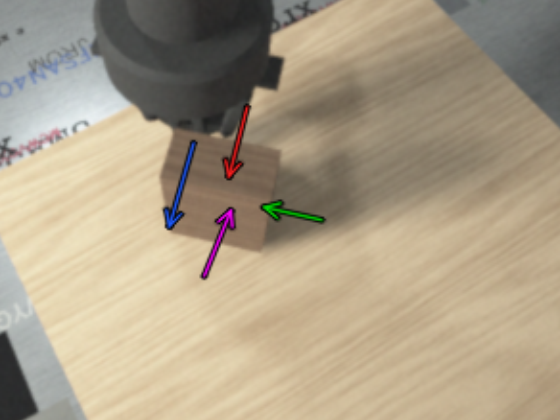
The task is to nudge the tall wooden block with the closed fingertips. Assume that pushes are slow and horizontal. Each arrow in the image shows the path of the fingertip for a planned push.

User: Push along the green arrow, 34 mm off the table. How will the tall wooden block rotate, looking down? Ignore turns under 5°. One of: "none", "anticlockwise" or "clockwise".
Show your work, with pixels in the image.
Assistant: The push goes from (322, 220) to (264, 207).
In the image, it goes mostly left.
The center of mass is at (221, 195).
The push's line passes through the center of mass.
Pushing left, through the center of mass, slides it with almost no turn.
Answer: none
